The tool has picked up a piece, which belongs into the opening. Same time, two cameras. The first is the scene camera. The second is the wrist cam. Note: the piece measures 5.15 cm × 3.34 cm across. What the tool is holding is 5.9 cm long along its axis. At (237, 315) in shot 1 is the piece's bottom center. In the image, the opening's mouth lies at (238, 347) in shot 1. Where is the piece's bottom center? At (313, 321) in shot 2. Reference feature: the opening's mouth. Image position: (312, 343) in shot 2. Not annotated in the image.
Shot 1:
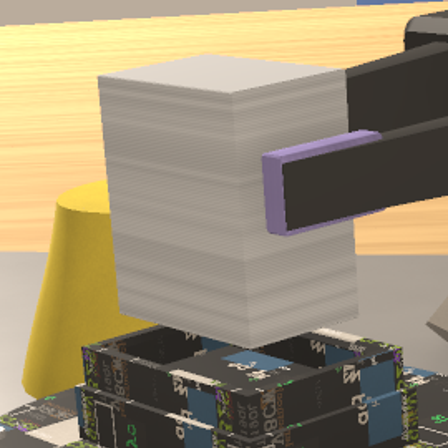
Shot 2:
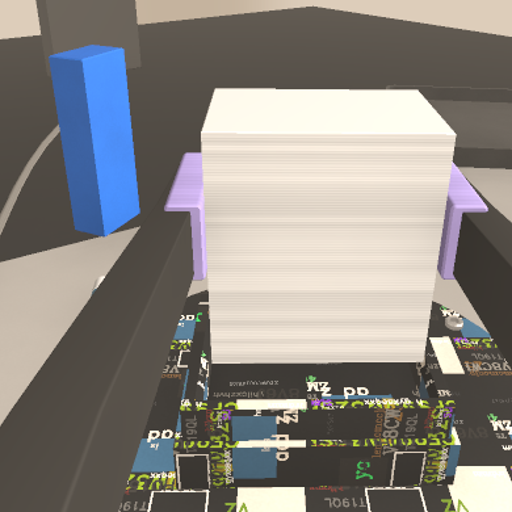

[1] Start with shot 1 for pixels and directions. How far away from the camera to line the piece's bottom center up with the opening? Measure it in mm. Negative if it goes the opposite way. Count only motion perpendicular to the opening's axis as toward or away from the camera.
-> 0
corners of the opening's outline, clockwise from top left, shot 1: (108, 345), (227, 311), (373, 348), (250, 387)
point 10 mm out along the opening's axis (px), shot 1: (235, 307)
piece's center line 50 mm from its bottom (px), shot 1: (221, 110)
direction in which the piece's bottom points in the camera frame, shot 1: [0.08, 0.94, 0.34]
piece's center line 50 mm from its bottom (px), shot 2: (321, 145)
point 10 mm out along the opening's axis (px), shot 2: (313, 313)
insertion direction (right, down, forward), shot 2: [-0.02, 0.91, 0.42]
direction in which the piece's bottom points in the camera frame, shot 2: [-0.02, 0.91, 0.42]
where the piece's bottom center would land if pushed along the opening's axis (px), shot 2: (312, 344)
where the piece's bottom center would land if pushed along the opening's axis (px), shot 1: (239, 346)
